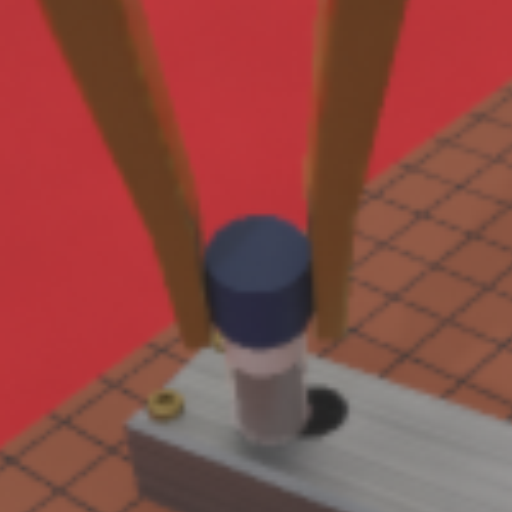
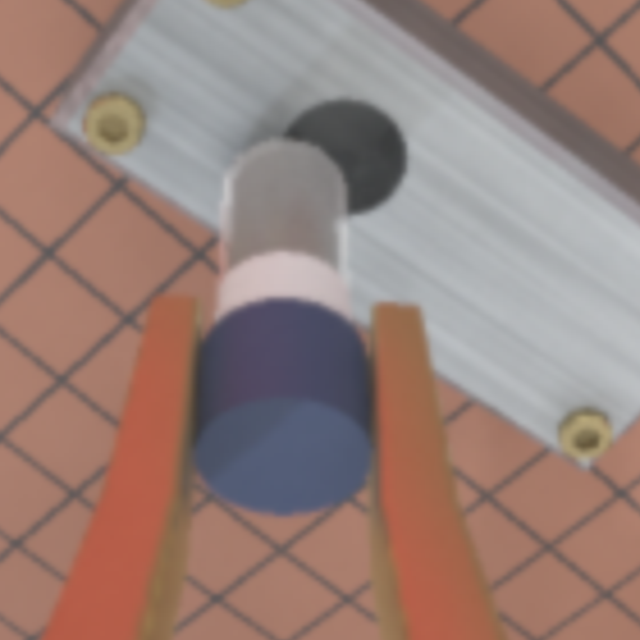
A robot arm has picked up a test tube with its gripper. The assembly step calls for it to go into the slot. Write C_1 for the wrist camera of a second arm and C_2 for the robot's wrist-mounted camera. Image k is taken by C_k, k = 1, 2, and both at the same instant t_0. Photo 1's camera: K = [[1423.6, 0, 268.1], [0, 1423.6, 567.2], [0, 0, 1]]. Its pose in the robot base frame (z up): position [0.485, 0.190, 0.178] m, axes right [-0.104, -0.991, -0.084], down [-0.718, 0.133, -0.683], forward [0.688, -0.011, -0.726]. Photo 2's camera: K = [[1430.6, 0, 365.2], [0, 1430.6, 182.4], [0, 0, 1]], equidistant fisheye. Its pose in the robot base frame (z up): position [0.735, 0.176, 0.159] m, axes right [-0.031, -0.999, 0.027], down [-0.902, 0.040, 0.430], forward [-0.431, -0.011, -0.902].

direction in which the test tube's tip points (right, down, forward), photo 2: [-0.04, -0.61, 0.79]
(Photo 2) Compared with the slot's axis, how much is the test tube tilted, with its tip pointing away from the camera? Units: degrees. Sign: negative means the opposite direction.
-12
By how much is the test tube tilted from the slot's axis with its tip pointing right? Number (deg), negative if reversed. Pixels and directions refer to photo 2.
-1
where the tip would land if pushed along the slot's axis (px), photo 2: (284, 177)
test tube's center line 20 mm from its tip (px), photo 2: (283, 308)
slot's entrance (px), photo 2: (343, 159)
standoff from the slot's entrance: 1.4 mm
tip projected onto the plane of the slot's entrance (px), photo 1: (271, 423)
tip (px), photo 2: (284, 182)
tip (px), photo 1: (271, 417)
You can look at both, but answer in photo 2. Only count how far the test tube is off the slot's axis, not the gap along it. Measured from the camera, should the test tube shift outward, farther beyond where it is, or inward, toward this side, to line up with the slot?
Inward
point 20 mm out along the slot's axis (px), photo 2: (345, 246)
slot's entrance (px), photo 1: (307, 411)
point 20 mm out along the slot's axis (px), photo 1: (299, 317)
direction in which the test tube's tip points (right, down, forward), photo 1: [0.05, 0.52, 0.85]
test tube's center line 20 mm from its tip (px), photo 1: (264, 340)
